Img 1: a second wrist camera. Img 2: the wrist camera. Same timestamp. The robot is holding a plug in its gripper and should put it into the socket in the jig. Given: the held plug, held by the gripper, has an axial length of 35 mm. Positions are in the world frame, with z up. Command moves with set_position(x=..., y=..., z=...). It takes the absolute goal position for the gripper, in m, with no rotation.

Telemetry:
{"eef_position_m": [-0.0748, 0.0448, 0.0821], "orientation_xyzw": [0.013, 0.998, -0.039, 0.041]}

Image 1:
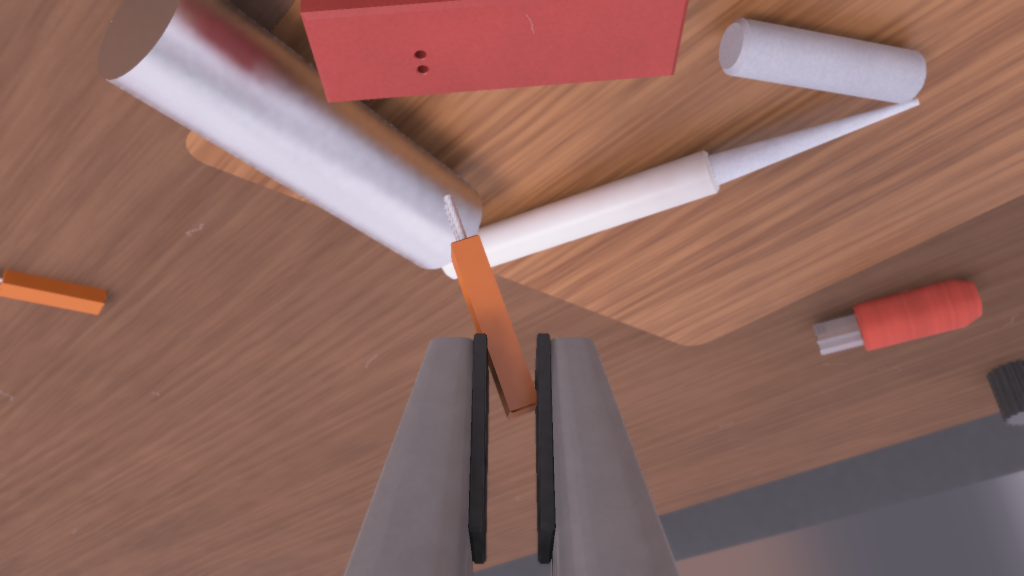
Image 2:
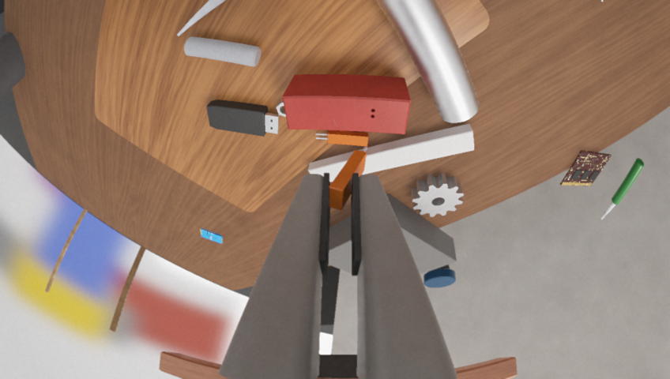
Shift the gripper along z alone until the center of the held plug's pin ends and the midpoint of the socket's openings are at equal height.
set_position(x=-0.0748, y=0.0448, z=0.0526)
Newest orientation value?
[0.013, 0.998, -0.039, 0.041]
